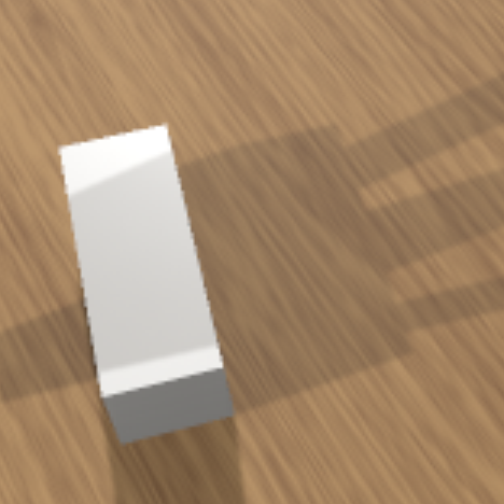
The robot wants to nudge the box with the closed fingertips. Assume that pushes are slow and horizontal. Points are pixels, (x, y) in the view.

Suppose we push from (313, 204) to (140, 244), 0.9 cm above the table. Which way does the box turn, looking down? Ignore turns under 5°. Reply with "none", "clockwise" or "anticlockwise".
anticlockwise

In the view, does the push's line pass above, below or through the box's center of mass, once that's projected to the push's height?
Above it

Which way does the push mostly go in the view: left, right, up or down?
left
